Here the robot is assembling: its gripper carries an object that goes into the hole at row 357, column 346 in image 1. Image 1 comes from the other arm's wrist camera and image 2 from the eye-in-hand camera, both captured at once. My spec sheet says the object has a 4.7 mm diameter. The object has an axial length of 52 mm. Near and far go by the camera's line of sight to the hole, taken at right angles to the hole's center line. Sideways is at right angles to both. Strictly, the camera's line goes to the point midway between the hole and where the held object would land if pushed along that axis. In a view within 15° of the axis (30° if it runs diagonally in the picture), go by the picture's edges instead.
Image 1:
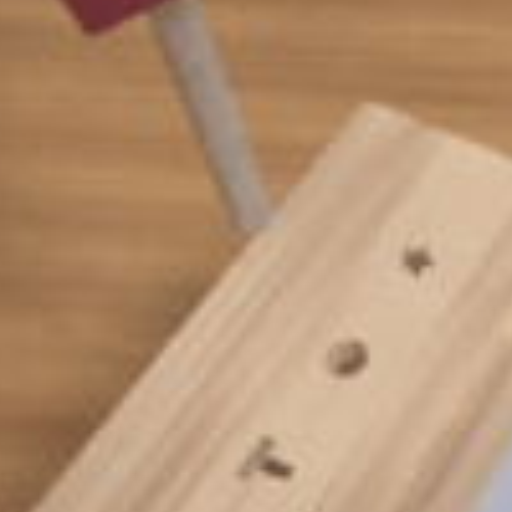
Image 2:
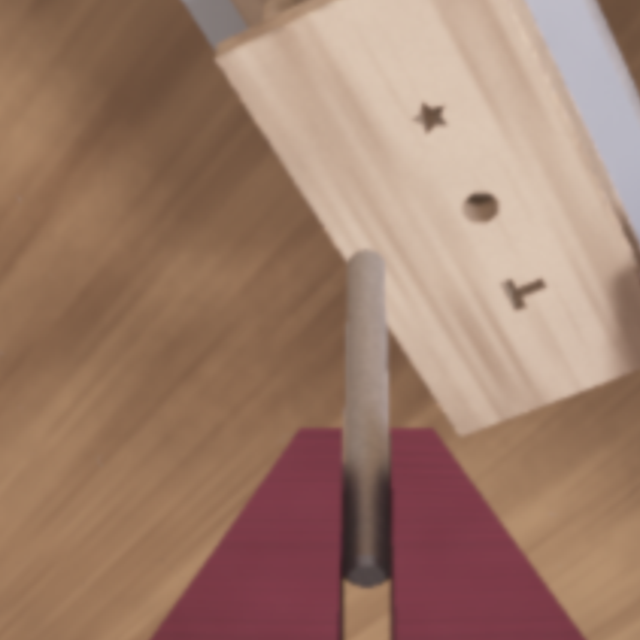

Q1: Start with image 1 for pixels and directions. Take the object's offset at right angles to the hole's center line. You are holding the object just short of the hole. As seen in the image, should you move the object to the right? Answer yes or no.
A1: Yes
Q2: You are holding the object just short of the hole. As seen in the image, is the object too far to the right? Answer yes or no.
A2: No
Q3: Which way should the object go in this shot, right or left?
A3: It should go right.
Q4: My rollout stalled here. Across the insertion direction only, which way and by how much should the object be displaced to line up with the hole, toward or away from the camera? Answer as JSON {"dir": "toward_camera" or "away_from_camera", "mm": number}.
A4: {"dir": "toward_camera", "mm": 14.8}
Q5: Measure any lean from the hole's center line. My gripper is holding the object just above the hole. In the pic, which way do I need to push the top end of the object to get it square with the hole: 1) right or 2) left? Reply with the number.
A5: 2
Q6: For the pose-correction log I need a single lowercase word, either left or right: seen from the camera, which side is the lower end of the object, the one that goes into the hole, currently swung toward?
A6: left
